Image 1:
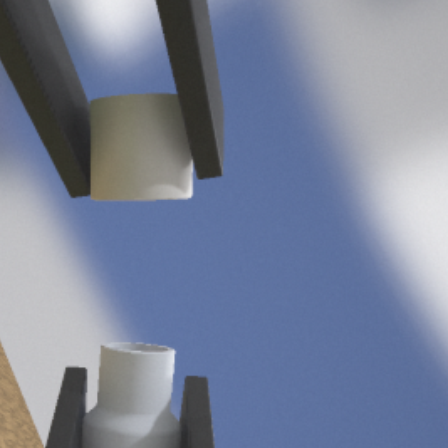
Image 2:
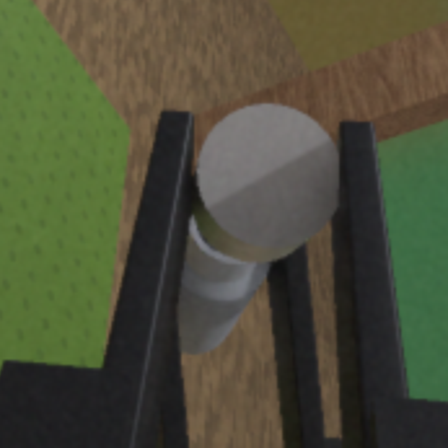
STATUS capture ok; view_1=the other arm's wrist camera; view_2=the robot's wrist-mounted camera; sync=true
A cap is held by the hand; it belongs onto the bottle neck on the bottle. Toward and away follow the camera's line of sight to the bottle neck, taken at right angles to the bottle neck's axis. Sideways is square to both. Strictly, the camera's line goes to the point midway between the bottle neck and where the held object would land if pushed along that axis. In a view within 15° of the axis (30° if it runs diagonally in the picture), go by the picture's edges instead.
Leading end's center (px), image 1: (140, 198)
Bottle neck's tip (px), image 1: (137, 347)
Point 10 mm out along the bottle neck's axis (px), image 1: (140, 310)
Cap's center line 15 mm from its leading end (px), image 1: (141, 134)
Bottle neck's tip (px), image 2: (230, 221)
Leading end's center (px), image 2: (253, 197)
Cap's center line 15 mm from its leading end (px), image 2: (264, 182)
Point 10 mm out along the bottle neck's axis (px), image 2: (236, 207)
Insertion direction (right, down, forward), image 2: [-0.05, 0.46, 0.89]
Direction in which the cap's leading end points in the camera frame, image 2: [-0.01, 0.31, 0.95]
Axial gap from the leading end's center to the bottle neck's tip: 38.3 mm
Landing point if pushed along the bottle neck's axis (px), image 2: (227, 253)
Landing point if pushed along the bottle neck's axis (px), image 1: (129, 349)
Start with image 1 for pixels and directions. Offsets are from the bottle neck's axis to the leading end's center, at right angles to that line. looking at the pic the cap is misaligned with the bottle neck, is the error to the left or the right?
to the left
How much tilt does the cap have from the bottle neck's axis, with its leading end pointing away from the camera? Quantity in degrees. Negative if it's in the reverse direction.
8.8
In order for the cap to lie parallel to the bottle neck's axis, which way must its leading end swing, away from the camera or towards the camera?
Towards
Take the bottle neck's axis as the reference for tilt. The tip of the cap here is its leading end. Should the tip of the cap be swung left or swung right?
It should be swung left.
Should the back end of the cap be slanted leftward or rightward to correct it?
It should be slanted rightward.
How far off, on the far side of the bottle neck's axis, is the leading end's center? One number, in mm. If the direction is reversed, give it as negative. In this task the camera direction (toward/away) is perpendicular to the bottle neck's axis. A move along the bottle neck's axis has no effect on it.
-7.4
